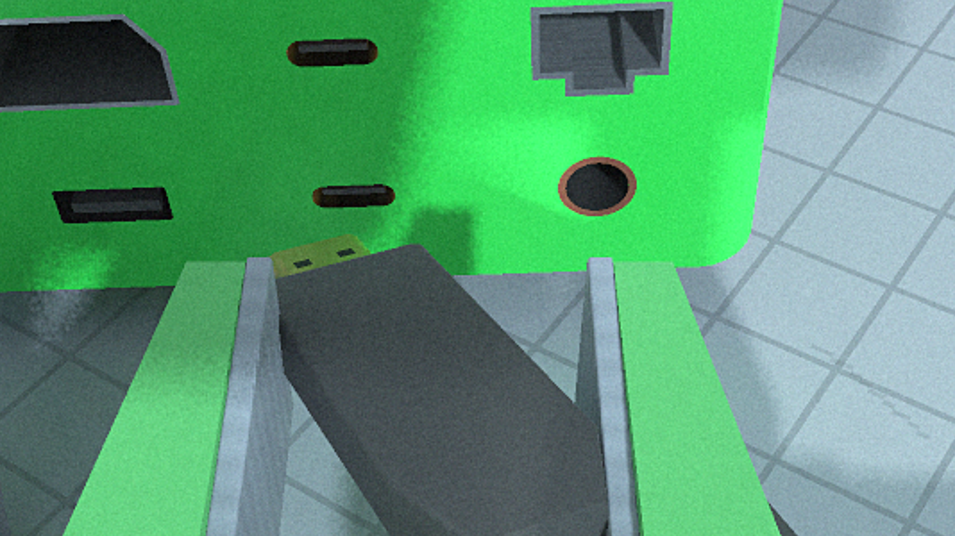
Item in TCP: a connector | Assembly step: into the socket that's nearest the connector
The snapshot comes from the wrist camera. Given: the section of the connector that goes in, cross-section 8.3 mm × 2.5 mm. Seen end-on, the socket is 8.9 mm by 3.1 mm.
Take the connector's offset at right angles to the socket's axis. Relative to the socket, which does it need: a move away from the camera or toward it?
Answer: away
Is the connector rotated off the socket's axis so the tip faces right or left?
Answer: left
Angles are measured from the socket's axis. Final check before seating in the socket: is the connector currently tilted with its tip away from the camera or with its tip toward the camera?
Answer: It is tilted with its tip 21.3° away from the camera.
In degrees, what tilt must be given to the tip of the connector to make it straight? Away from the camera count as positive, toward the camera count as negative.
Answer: -21.3°
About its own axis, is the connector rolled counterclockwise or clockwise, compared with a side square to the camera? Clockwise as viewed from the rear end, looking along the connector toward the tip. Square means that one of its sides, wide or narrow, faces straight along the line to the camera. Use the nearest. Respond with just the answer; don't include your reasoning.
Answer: clockwise
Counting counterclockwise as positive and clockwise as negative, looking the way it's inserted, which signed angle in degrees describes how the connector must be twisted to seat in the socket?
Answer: 2.9°
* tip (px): (312, 255)
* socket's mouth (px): (332, 52)
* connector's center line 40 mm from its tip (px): (528, 524)
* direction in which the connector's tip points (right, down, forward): [-0.41, -0.46, 0.78]
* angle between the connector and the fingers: 29.7 deg
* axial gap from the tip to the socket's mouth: 28.8 mm
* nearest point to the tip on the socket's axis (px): (310, 260)
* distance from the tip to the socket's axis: 0.7 mm
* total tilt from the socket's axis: 29.7 deg
